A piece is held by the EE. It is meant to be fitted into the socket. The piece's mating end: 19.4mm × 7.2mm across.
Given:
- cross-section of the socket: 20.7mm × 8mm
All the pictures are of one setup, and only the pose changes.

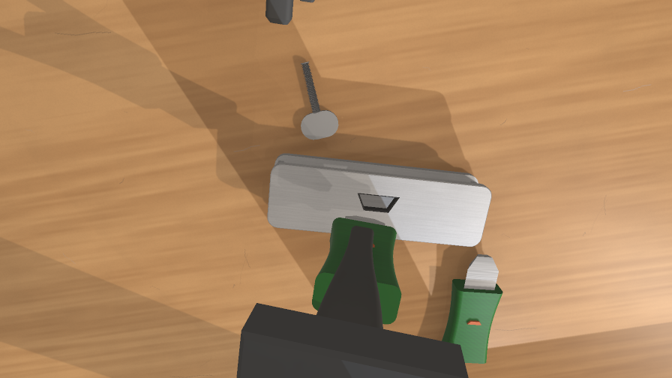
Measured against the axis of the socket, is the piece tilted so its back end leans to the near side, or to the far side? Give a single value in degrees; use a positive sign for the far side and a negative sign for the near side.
-3
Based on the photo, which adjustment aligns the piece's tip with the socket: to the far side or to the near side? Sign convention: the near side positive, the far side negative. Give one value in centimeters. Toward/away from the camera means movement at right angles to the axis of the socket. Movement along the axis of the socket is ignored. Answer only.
0.04

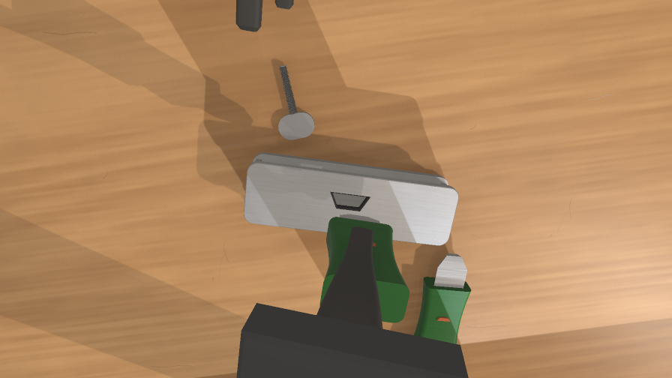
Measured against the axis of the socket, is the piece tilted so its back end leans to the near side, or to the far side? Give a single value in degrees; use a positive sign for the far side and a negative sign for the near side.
-1
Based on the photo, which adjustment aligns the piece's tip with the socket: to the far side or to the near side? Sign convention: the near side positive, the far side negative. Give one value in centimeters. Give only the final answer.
-0.02

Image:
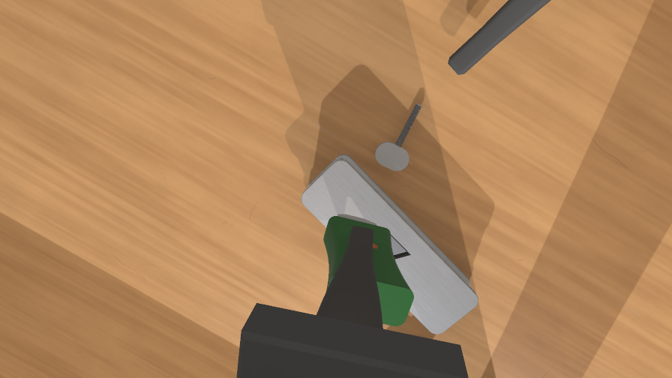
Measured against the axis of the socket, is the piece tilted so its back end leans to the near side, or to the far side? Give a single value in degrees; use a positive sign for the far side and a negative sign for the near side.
6
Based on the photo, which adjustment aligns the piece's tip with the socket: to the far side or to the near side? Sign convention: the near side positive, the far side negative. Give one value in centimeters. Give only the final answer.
-2.53

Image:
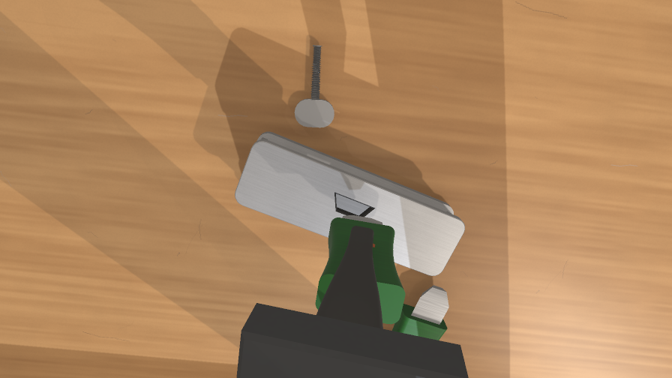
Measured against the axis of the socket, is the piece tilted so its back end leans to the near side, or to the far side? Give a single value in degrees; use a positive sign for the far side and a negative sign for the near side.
-2
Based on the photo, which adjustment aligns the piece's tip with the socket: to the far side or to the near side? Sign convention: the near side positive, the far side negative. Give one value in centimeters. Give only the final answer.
0.44

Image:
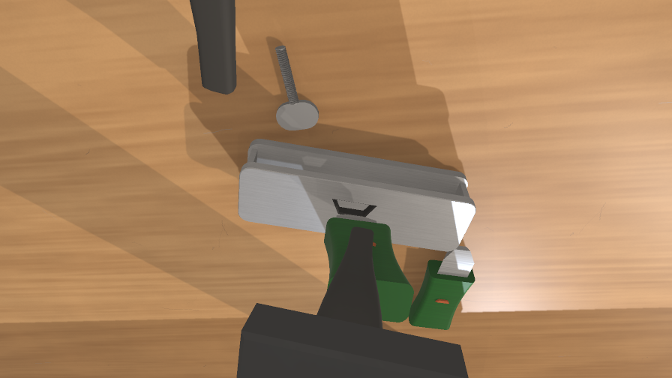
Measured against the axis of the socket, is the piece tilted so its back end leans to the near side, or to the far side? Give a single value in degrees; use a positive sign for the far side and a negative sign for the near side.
-21
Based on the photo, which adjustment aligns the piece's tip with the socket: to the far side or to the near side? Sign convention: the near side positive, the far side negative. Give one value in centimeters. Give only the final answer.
0.19

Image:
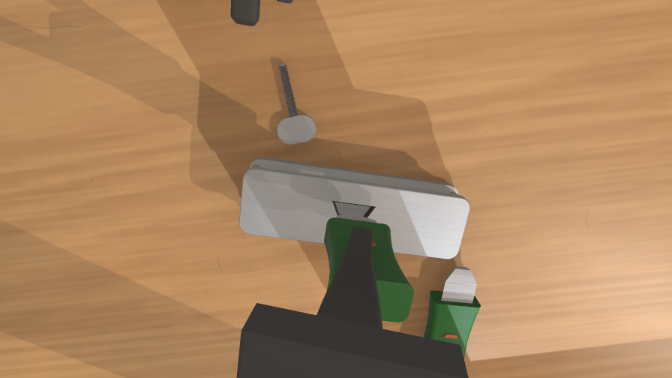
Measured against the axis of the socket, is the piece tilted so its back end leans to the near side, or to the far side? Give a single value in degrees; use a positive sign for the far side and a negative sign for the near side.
0
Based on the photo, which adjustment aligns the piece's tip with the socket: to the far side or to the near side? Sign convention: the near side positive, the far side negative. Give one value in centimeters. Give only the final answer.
0.00
